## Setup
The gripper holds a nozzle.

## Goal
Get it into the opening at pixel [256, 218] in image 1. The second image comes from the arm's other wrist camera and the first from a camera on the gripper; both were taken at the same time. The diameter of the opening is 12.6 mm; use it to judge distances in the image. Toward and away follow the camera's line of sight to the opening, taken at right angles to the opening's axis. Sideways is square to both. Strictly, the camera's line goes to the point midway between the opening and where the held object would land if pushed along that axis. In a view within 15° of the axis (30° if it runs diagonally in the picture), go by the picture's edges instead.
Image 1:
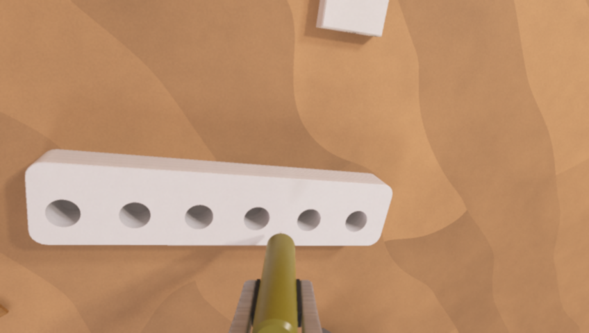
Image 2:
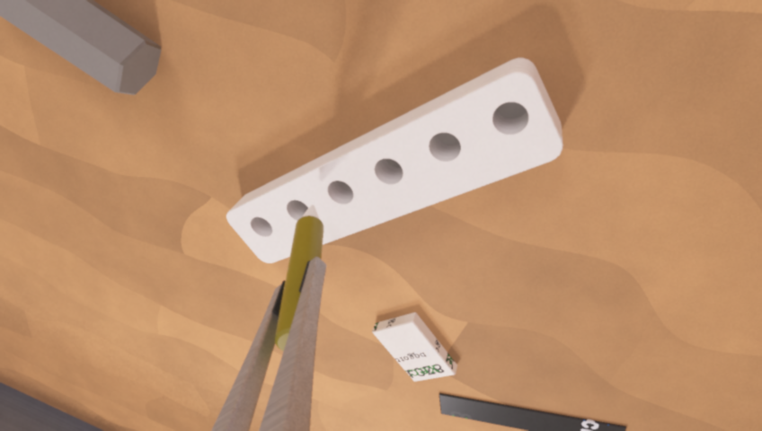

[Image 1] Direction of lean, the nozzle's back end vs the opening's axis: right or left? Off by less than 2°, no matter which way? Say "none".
Left
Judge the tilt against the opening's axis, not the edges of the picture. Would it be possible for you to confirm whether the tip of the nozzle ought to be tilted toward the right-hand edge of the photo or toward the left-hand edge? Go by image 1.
It ought to be tilted toward the left-hand edge.
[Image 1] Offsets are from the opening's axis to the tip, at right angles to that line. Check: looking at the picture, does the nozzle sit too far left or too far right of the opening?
Too far right
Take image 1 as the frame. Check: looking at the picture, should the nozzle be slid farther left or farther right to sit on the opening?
Farther left
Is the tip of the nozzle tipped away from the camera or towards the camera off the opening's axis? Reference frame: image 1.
Away
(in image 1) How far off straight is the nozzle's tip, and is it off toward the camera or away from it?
16°, away from the camera
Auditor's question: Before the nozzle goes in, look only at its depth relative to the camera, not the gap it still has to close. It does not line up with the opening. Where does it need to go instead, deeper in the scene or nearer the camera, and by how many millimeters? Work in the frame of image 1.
Nearer the camera, 7.3 mm
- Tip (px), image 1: (281, 233)
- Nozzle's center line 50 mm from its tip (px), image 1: (278, 287)
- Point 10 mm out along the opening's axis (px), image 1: (260, 229)
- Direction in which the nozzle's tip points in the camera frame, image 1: [0.00, -0.16, 0.99]
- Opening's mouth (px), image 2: (340, 192)
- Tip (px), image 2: (312, 206)
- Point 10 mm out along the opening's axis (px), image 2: (332, 204)
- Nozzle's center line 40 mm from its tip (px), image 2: (304, 264)
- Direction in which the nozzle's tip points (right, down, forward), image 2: [-0.04, -0.56, 0.83]
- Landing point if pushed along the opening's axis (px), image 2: (320, 196)
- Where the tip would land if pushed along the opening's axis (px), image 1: (277, 223)
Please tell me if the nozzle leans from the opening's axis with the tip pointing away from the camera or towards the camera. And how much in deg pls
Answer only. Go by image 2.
Away, 12°
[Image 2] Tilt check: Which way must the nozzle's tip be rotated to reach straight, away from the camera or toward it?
The tip must be rotated 12° toward the camera.
